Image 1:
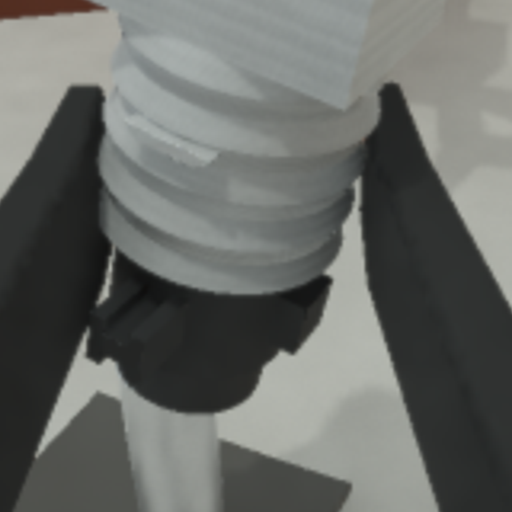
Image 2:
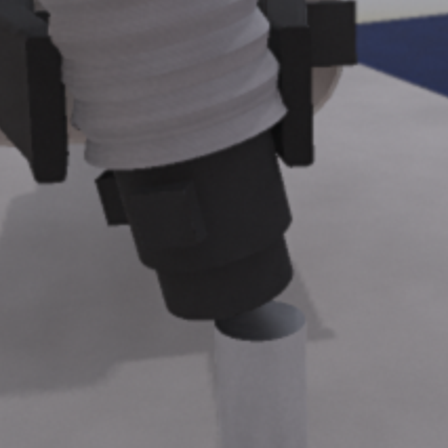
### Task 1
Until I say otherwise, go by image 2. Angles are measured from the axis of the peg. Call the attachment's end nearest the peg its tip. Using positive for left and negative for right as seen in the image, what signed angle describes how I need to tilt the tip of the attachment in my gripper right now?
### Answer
12°
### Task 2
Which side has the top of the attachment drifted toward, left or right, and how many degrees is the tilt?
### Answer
Left, 12°
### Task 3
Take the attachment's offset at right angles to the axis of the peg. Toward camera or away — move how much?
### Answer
3.5 mm toward the camera.
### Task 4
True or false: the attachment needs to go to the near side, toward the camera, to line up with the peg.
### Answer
True
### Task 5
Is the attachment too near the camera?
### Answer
No
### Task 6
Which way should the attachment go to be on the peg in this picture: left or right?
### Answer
right
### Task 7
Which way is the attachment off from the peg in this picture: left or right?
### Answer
left
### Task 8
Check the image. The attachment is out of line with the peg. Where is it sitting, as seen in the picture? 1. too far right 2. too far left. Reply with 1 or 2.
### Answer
2
